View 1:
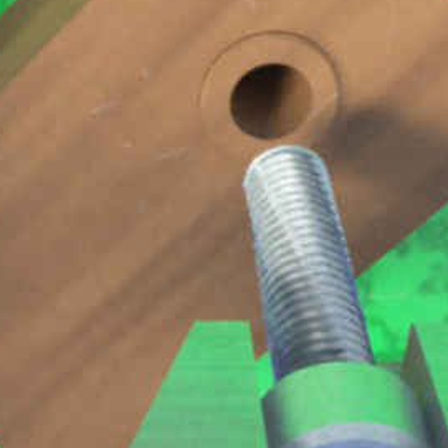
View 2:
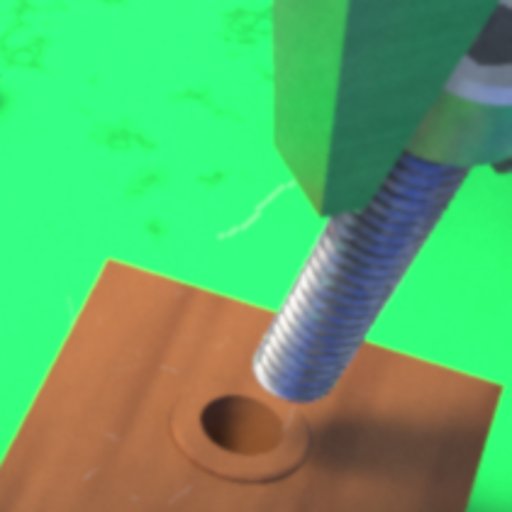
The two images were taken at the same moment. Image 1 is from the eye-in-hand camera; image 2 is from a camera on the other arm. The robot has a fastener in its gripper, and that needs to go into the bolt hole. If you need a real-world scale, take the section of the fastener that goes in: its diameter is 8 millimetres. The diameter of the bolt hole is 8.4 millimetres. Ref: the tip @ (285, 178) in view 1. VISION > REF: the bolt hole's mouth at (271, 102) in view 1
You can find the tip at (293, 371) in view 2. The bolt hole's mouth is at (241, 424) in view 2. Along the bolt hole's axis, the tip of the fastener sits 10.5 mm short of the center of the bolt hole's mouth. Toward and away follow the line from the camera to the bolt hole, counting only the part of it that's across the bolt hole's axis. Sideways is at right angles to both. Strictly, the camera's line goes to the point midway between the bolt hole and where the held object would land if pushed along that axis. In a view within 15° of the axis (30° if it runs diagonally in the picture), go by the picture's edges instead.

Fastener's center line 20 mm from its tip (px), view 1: (313, 316)
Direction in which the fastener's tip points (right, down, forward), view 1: [0.00, -0.61, 0.79]
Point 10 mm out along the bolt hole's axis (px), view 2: (274, 352)
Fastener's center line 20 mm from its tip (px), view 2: (382, 220)
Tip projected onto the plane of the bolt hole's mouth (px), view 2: (257, 447)
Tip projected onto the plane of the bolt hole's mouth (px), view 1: (269, 131)
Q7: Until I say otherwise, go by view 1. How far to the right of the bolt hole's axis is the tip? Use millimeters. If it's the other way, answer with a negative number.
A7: -1.1
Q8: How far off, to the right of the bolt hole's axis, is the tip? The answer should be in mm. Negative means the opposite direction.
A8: -1.1
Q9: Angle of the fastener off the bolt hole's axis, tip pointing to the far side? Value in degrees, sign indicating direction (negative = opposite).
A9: -6
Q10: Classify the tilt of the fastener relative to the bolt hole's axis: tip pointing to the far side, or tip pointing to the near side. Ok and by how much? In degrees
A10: 6° to the near side
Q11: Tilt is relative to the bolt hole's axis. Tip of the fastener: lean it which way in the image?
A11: Left
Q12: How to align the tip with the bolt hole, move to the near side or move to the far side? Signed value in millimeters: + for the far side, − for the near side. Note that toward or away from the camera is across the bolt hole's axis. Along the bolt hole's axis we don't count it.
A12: -3.0
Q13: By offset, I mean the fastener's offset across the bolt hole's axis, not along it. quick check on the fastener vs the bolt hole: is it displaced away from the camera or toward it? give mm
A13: away from the camera, 3.0 mm
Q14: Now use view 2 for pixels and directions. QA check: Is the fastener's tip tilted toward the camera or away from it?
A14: The tip is tilted 6° away from the camera.
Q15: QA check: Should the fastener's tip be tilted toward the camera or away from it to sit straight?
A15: The tip should be tilted 6° toward the camera.
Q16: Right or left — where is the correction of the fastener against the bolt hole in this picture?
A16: Left
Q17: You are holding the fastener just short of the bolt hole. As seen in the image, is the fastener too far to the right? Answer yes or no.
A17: Yes
